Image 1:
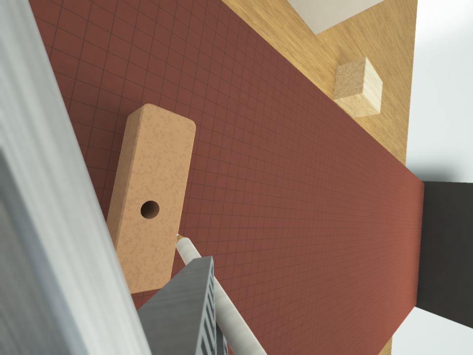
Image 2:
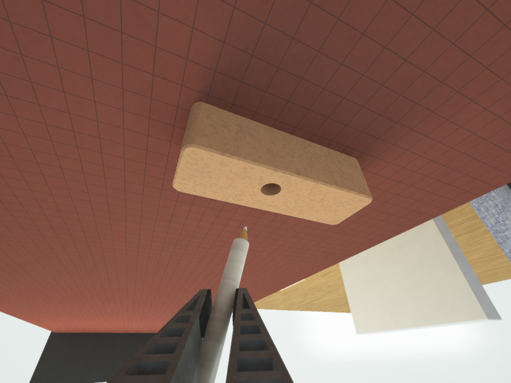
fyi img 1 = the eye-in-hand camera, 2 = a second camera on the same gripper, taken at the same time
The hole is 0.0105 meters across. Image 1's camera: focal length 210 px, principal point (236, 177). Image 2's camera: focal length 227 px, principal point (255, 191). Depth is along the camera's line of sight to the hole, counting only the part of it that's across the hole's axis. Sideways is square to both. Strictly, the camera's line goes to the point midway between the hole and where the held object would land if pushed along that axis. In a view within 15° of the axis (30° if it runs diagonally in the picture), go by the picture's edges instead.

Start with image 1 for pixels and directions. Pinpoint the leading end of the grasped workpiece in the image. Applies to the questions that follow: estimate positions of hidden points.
(177, 234)

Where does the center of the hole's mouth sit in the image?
(150, 209)

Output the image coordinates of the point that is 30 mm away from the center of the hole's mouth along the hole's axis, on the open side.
(173, 219)

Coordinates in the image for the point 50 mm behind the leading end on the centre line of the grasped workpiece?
(222, 308)

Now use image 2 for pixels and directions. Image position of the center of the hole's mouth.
(270, 189)

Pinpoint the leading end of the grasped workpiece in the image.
(245, 226)

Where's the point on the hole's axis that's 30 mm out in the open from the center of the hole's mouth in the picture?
(275, 245)

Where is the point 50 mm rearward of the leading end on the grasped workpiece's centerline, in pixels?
(211, 347)

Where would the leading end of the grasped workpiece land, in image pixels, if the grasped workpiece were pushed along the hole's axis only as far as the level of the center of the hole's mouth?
(245, 195)

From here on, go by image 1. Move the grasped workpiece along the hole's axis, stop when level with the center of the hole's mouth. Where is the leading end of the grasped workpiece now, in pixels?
(163, 227)

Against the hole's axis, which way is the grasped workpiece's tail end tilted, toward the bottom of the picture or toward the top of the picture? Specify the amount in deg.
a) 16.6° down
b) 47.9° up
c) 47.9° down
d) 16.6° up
a

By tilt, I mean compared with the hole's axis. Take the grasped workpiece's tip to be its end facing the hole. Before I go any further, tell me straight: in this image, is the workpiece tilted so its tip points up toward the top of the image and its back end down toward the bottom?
Yes

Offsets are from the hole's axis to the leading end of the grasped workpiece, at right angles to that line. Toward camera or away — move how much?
13 mm toward the camera.

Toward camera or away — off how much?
13 mm away from the camera.
